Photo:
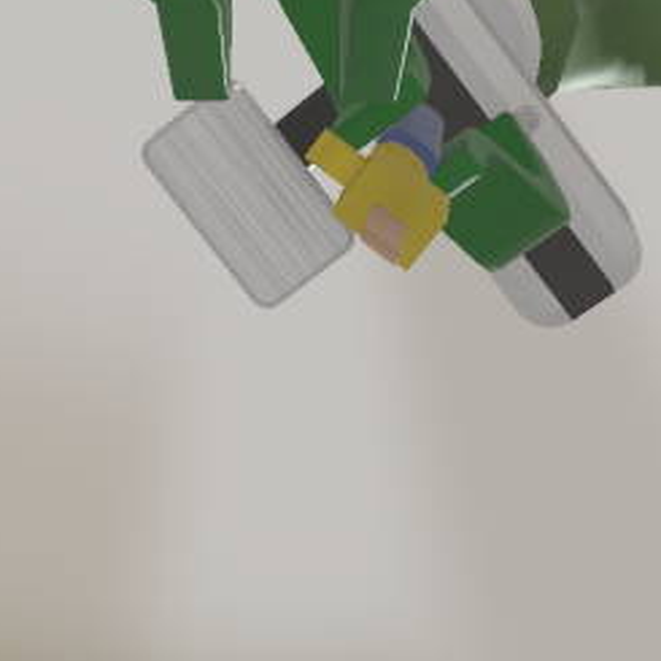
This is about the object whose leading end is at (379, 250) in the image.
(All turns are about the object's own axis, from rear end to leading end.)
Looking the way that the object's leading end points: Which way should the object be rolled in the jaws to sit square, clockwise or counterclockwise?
Counterclockwise
